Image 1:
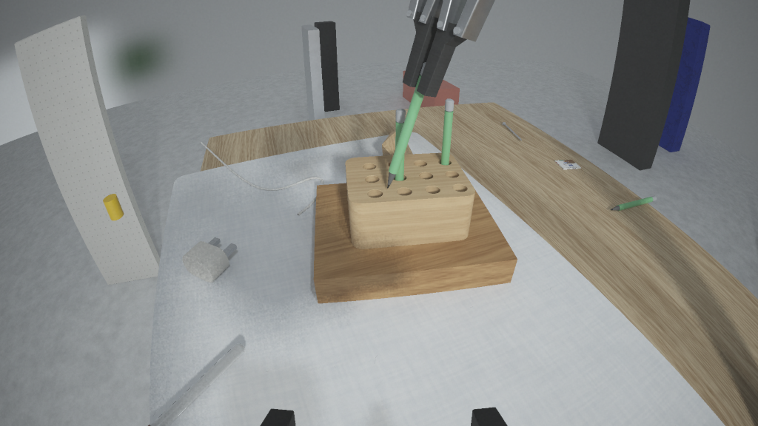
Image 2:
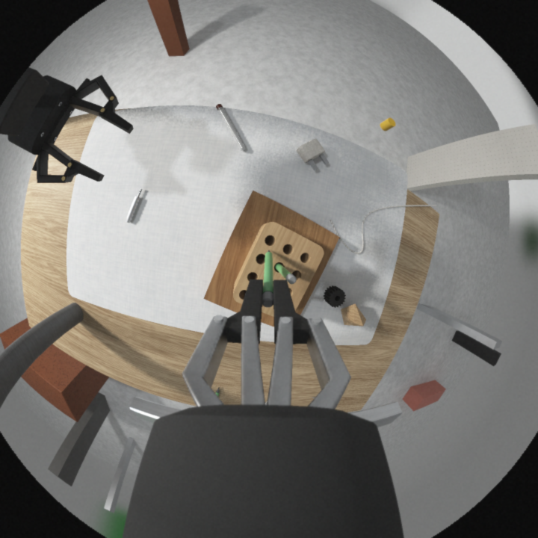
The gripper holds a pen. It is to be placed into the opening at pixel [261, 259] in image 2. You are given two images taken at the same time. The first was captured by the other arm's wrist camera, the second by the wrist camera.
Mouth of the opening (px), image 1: (404, 191)
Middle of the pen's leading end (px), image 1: (387, 188)
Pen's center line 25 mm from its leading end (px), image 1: (397, 159)
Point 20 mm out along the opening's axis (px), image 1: (404, 168)
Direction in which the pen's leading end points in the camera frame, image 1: [-0.27, 0.80, 0.54]
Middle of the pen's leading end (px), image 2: (268, 250)
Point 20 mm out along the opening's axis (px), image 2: (263, 261)
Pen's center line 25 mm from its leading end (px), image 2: (268, 258)
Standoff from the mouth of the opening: 2 mm
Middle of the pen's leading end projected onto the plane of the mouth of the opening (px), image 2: (268, 250)
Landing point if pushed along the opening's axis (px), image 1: (387, 190)
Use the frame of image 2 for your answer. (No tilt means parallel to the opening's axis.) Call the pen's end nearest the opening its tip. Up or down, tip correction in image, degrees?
Down 14°
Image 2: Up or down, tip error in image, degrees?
Up 14°
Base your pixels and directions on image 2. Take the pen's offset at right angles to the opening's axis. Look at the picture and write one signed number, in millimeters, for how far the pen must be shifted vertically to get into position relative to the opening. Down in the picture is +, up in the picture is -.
+10 mm
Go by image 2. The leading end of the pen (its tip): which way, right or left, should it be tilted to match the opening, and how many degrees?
Left, 8°
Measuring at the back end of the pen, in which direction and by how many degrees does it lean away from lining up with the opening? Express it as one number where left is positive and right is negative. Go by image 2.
+8°
